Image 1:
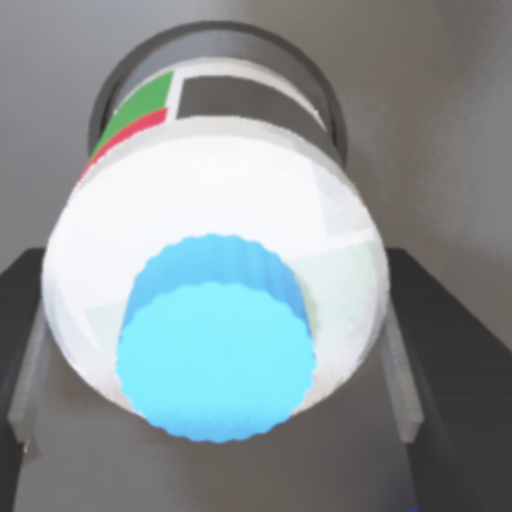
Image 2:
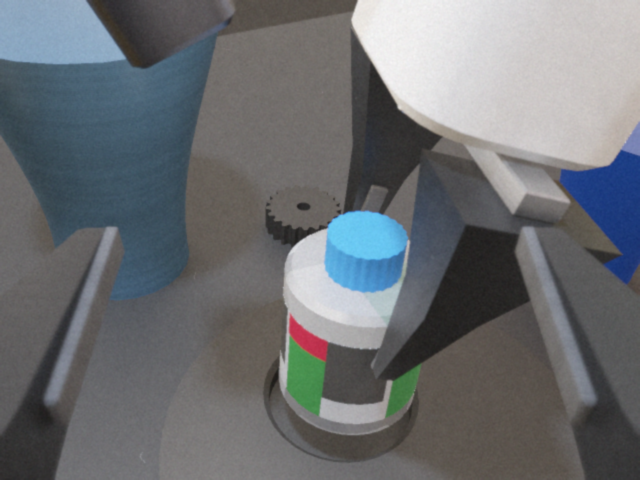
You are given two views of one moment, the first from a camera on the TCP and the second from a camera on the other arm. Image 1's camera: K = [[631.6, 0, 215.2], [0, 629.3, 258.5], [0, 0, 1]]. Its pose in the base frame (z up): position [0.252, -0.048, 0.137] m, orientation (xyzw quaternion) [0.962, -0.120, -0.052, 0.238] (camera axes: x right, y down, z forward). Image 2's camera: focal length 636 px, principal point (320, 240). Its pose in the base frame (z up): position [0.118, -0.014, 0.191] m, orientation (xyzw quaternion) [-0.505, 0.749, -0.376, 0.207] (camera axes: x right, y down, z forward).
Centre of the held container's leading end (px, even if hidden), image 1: (215, 172)
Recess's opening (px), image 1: (216, 157)
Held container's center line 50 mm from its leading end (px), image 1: (215, 306)
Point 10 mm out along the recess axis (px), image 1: (214, 174)
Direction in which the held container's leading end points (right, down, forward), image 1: [0.00, -0.48, 0.88]
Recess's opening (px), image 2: (341, 392)
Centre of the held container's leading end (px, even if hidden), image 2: (346, 381)
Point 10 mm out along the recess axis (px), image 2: (343, 373)
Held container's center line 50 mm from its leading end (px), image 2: (362, 269)
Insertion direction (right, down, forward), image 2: [-0.07, 0.77, 0.63]
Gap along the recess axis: 0.0056 m
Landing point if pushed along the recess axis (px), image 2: (344, 391)
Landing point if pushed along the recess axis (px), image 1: (216, 163)

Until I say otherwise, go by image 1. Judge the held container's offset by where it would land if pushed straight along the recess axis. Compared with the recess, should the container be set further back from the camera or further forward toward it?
Further forward

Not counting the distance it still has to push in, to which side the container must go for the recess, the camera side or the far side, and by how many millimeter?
To the camera side, 1.3 mm.

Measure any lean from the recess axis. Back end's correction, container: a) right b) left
b

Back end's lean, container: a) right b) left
a
